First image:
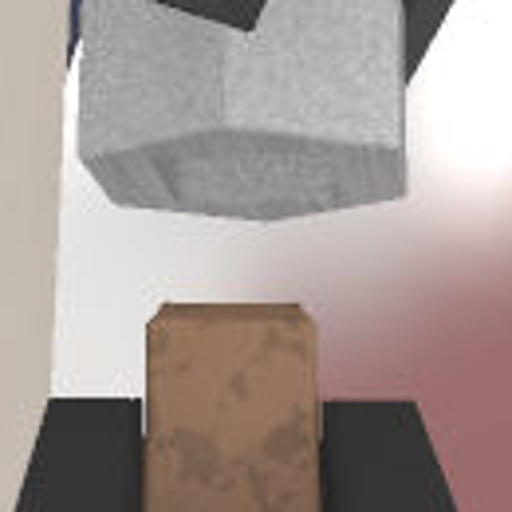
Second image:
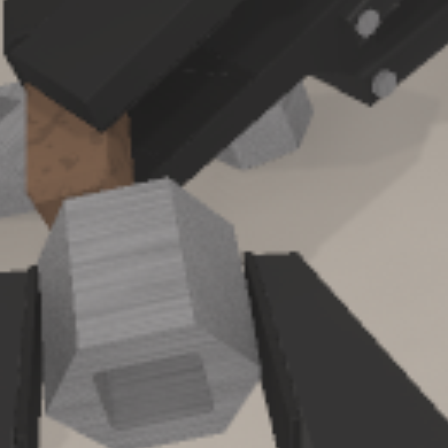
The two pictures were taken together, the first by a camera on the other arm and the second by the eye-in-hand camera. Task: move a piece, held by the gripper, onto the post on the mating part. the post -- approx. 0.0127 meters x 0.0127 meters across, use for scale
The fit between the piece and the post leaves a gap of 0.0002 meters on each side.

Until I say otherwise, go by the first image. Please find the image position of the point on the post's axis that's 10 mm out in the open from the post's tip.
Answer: (229, 196)
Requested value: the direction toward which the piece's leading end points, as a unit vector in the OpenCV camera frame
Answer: [-0.01, 0.95, -0.33]
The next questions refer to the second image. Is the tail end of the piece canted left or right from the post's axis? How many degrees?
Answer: right, 3°
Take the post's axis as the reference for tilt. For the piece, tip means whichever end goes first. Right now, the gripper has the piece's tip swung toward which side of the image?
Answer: Left
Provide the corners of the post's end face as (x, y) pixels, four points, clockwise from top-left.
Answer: (33, 200), (103, 181), (129, 226), (61, 244)
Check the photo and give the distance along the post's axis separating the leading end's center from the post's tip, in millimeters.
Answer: 8.8 mm
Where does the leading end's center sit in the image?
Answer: (133, 244)
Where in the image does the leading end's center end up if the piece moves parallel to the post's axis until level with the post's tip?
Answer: (129, 194)
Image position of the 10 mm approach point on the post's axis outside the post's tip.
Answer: (84, 270)
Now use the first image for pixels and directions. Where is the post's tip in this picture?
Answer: (230, 318)
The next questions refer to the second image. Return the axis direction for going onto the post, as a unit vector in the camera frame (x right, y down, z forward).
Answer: [-0.04, -0.69, 0.73]
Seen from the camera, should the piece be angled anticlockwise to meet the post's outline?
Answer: Yes
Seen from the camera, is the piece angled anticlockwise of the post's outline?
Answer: No
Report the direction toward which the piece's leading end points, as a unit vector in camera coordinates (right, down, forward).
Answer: [-0.09, -0.66, 0.74]
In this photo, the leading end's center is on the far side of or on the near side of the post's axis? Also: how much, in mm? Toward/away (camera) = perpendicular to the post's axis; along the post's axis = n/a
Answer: near side, 3.5 mm
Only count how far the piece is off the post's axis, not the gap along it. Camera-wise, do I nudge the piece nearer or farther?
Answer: farther
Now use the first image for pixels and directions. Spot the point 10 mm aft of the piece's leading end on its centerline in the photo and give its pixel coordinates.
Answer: (248, 55)
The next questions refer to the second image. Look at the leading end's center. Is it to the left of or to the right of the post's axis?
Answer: right
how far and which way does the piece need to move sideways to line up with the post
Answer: 6.8 mm left
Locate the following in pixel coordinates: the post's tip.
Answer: (81, 213)
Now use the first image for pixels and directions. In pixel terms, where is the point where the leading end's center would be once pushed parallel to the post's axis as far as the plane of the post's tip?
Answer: (248, 292)
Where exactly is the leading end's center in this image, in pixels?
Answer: (247, 179)
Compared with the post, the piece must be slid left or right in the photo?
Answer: Left
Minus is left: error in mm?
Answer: 1.4 mm
